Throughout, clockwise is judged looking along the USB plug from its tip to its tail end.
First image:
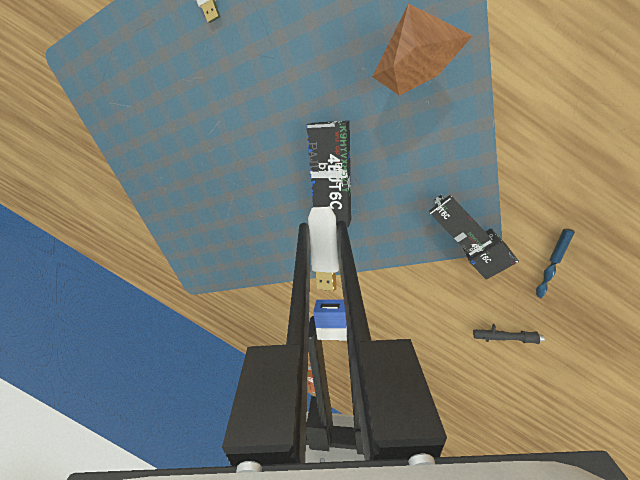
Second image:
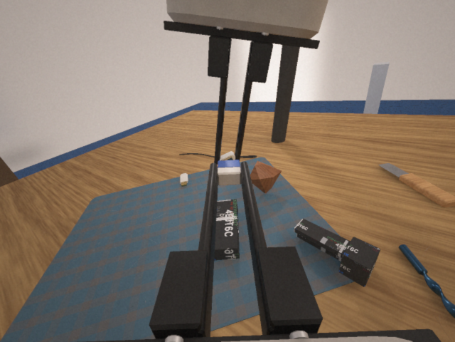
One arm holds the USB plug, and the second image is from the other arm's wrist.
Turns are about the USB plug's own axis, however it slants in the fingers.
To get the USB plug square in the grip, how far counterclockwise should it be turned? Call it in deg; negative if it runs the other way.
-31
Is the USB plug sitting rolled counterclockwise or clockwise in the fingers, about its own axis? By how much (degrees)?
Counterclockwise, 31°
